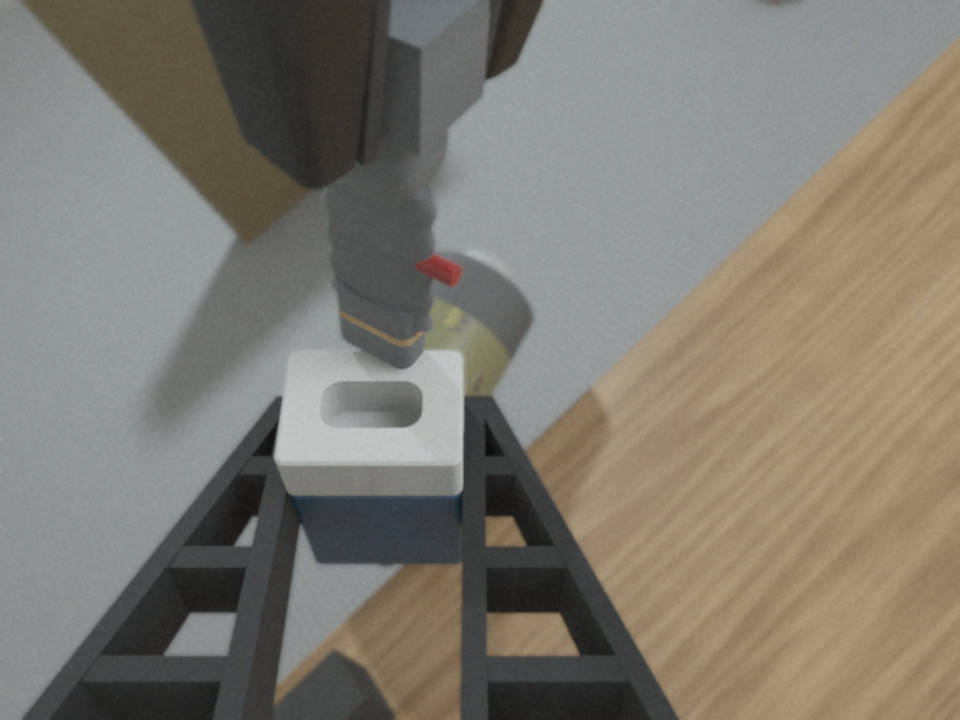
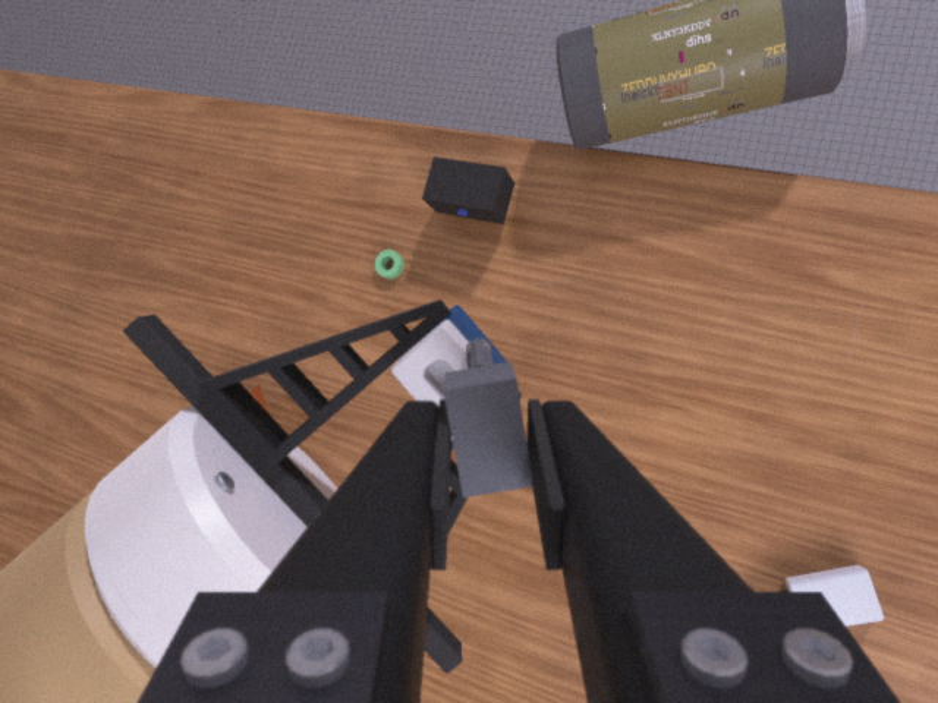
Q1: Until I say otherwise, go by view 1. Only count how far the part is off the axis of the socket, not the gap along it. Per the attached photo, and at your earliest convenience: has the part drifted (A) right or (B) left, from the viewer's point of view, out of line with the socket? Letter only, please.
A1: A
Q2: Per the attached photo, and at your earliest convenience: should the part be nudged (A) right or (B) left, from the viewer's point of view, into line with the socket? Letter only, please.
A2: B
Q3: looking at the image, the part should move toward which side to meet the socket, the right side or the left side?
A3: the left side
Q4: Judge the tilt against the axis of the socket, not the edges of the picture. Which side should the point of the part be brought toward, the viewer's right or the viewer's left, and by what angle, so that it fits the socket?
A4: The viewer's right, 4°
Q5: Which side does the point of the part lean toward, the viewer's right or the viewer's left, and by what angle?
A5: The viewer's left, 4°
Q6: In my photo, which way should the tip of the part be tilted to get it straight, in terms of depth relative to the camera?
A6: Away from the camera
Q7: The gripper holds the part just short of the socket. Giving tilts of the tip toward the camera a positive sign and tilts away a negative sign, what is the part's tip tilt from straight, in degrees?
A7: +3°
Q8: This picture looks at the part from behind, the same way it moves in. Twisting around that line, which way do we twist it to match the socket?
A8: Counterclockwise.
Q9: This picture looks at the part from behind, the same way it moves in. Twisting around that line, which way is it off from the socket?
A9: Clockwise.
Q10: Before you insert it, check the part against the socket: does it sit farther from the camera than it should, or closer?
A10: Farther
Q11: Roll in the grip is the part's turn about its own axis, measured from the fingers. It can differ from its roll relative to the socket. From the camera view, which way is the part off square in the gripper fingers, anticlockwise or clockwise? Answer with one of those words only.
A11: anticlockwise
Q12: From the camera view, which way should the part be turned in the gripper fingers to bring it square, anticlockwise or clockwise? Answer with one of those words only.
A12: clockwise
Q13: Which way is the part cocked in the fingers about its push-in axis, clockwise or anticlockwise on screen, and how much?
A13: anticlockwise, 10°
